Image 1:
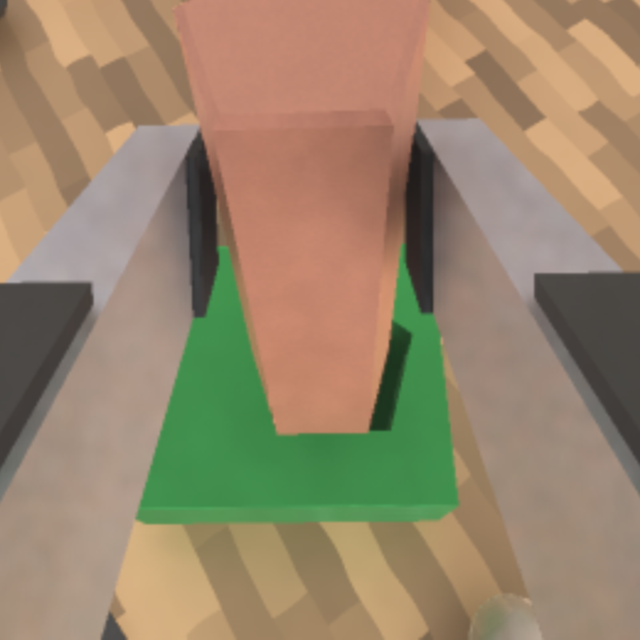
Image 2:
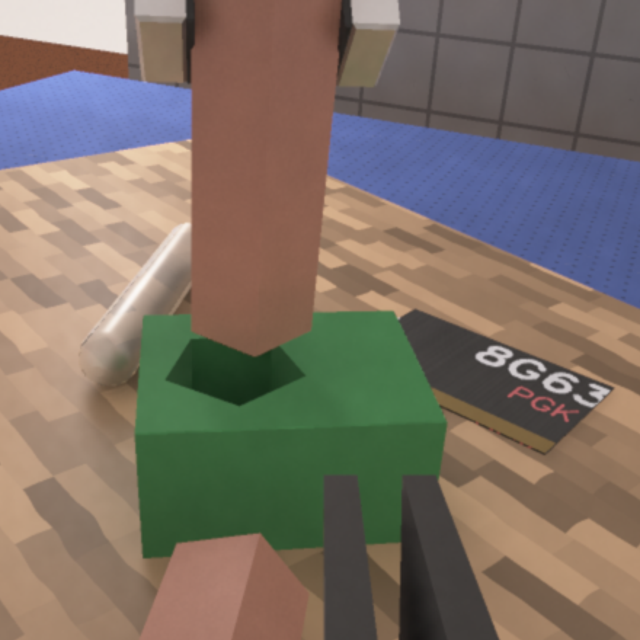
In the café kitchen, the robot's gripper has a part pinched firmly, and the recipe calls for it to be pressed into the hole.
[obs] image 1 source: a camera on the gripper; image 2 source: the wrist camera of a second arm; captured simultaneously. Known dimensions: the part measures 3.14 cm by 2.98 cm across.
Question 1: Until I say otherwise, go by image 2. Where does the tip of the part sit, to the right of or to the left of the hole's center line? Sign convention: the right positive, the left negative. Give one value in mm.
4

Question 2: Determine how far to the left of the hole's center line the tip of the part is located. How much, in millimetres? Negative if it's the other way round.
-4

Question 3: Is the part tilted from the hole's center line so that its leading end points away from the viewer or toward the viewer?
away

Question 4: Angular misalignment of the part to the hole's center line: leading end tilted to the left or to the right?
left

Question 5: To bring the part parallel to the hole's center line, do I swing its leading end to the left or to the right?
right

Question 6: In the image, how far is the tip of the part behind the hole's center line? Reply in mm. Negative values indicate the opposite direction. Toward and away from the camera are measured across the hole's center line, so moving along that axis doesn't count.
5

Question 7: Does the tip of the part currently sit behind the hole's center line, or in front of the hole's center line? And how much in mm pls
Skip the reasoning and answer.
5 mm behind
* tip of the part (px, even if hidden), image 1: (320, 372)
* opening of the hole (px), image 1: (338, 360)
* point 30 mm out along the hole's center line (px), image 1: (341, 324)
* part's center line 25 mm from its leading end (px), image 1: (318, 328)
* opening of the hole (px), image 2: (234, 366)
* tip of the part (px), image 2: (250, 323)
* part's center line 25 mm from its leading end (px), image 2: (254, 240)
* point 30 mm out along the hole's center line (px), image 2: (235, 263)
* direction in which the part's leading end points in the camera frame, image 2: [-0.09, 0.81, 0.58]
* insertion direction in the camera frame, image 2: [-0.06, 0.87, 0.49]
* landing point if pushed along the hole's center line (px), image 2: (249, 356)
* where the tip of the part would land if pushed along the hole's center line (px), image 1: (320, 382)
